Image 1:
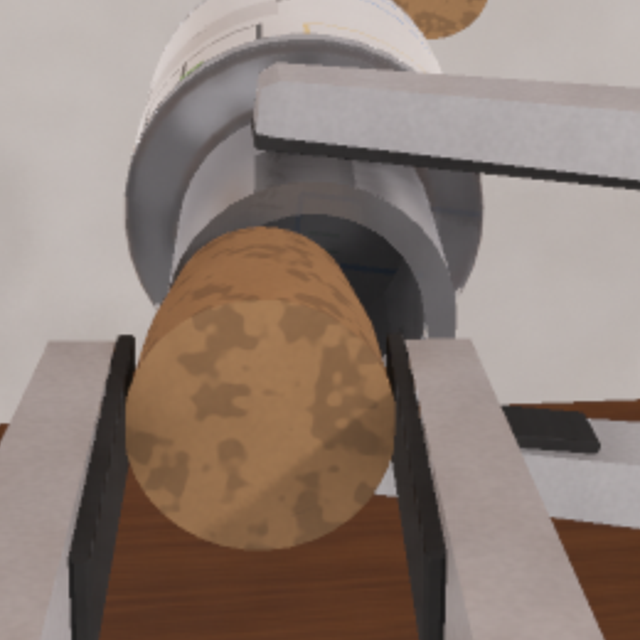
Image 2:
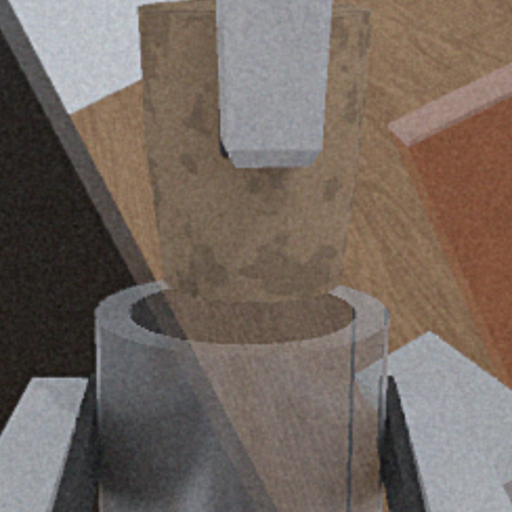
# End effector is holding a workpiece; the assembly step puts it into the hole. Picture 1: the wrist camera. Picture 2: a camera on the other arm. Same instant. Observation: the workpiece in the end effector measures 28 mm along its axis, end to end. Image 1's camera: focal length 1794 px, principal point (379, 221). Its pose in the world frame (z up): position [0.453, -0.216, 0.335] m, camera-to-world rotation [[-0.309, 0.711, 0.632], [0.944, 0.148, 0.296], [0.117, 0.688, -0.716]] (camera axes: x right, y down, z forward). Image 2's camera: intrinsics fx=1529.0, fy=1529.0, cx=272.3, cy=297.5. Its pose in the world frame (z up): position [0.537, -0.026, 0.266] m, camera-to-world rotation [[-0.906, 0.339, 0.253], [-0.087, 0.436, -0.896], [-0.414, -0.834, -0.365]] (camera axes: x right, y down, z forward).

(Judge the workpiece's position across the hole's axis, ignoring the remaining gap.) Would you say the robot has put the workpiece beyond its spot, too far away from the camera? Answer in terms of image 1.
No
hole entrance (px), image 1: (311, 321)
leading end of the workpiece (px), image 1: (261, 313)
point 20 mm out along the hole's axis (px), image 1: (316, 397)
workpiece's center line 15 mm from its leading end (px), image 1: (261, 369)
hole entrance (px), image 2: (242, 311)
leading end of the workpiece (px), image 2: (252, 278)
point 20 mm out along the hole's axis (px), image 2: (244, 118)
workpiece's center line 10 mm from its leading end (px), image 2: (253, 186)
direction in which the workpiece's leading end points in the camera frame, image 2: [-0.01, 0.96, 0.27]
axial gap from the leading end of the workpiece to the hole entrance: 2.0 mm
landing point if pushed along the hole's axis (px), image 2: (252, 297)
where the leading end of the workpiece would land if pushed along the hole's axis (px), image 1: (261, 307)
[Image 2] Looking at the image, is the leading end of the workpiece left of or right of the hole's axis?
right
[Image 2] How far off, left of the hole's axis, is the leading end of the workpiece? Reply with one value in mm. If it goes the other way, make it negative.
-1.0
